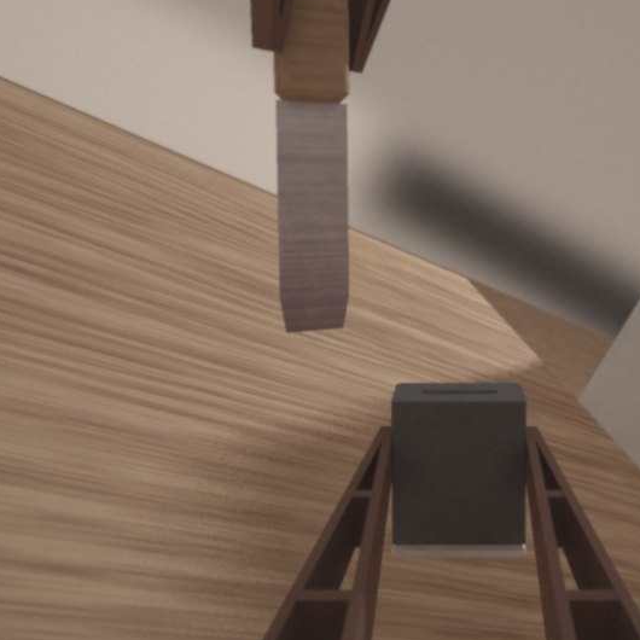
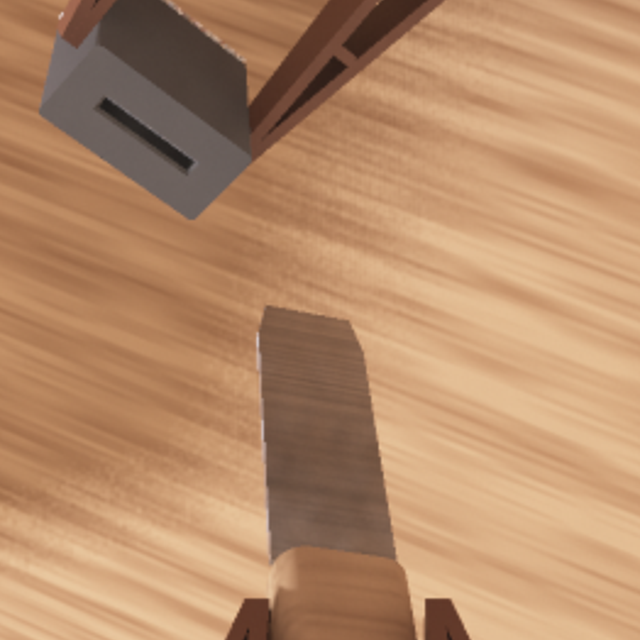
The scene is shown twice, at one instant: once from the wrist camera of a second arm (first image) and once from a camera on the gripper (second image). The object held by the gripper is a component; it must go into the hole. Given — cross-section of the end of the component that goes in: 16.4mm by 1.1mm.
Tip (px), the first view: (315, 330)
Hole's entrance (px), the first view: (458, 391)
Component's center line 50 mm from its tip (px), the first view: (312, 116)
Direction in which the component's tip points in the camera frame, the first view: [0.00, 1.00, 0.06]
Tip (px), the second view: (307, 313)
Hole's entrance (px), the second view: (147, 136)
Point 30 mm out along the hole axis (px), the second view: (138, 242)
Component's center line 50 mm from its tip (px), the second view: (332, 551)
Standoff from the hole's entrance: 14 mm
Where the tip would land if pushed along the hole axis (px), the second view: (301, 263)
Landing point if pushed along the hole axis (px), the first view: (316, 389)

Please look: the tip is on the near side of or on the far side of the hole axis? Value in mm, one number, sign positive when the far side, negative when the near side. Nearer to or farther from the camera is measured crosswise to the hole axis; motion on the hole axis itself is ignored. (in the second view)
24

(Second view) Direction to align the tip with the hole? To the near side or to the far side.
Near side

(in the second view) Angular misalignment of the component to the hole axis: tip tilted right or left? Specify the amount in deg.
0 deg

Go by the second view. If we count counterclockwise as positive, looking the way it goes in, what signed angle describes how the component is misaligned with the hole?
27°

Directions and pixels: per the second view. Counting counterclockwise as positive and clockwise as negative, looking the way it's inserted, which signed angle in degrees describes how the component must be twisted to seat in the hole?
-27°

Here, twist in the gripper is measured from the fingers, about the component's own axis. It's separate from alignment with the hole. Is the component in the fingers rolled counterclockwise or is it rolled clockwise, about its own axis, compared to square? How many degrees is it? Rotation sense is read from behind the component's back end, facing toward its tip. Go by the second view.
Clockwise, 17 deg
